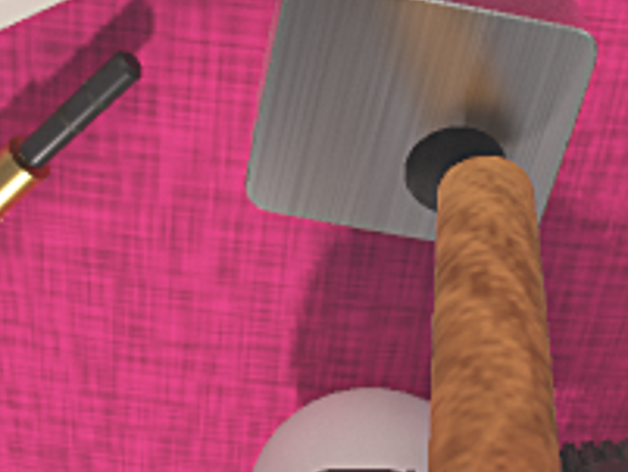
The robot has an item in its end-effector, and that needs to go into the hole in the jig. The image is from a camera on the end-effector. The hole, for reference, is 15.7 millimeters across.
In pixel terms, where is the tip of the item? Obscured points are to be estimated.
(485, 197)
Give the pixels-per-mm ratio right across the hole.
6.7
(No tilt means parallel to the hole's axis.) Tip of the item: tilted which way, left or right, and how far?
5° to the right
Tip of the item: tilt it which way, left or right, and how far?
5° to the left
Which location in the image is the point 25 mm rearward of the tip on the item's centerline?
(489, 306)
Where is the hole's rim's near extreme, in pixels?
(448, 127)
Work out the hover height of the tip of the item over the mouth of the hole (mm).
8.0 mm
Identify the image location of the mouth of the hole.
(456, 171)
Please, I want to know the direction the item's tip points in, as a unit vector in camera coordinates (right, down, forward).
[0.08, -0.38, 0.92]
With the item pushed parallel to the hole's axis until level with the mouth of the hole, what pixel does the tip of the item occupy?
(480, 168)
